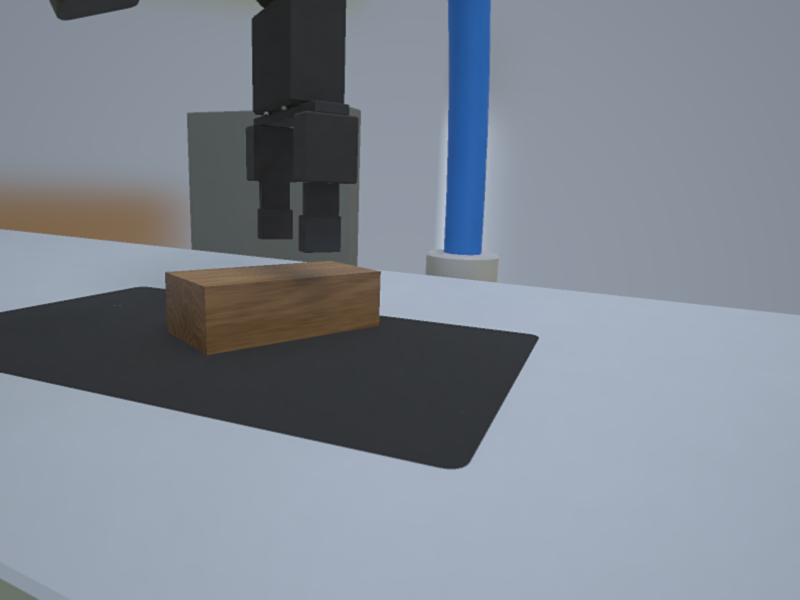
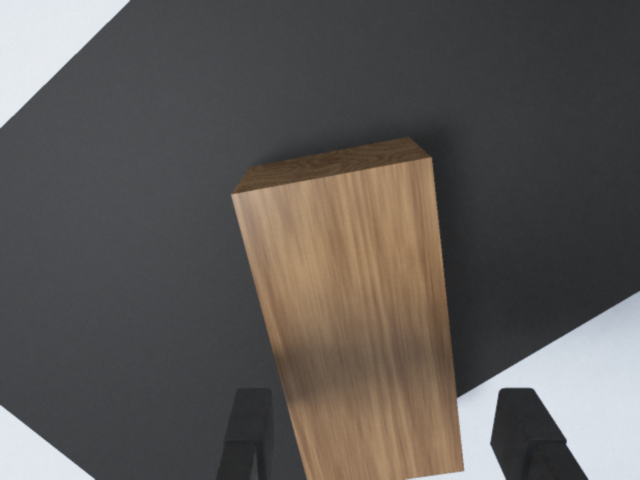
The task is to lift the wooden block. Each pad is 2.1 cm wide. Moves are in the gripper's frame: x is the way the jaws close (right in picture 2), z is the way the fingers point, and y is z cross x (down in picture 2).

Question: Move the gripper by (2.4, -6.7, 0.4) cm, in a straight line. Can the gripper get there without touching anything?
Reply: Yes

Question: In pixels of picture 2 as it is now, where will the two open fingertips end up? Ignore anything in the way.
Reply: (353, 215) and (607, 215)

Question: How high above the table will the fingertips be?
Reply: 5.1 cm
